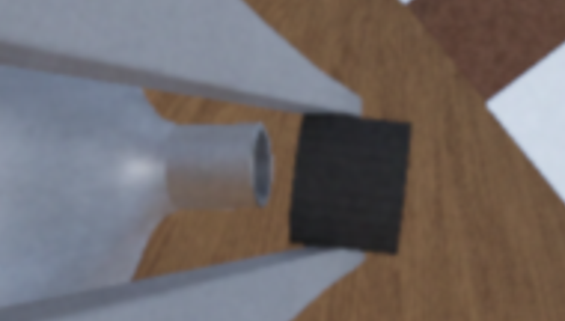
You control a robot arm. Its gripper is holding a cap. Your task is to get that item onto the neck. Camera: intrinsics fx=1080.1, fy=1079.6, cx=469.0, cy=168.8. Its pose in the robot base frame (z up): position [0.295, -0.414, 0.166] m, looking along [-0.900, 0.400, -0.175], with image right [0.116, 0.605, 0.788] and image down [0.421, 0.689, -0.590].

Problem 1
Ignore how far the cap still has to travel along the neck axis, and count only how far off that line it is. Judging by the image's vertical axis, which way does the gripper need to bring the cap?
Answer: Up
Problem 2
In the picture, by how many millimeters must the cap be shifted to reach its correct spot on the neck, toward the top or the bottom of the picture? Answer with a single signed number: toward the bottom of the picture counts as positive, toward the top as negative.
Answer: -1.4 mm
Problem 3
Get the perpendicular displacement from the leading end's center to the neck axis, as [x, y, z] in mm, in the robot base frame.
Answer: [-0.1, -1.2, 0.9]
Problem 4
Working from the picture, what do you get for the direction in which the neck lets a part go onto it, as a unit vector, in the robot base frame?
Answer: [-0.15, -0.57, -0.80]
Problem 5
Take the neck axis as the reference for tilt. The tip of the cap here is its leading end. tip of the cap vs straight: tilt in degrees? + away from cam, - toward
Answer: -7°
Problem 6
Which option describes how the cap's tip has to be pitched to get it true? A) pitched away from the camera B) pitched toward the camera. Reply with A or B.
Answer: A
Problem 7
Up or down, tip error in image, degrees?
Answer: Up 7°
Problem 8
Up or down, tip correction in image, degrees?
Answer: Down 7°
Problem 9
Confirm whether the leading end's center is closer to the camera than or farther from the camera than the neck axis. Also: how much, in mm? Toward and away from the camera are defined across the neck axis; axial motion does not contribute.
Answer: farther, 0.5 mm
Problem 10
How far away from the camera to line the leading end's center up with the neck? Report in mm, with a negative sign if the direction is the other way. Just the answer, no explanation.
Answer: -0.5
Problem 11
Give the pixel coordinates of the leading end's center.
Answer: (297, 177)
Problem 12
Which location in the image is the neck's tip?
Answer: (262, 165)
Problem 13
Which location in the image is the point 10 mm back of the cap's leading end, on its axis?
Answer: (380, 186)
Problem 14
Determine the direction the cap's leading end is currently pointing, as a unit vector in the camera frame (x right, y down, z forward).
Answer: [-0.99, -0.11, -0.08]
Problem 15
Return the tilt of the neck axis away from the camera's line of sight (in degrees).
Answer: 77°
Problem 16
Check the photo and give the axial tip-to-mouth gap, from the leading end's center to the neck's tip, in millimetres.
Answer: 4.1 mm
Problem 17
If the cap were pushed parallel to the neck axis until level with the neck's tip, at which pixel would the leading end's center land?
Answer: (263, 177)
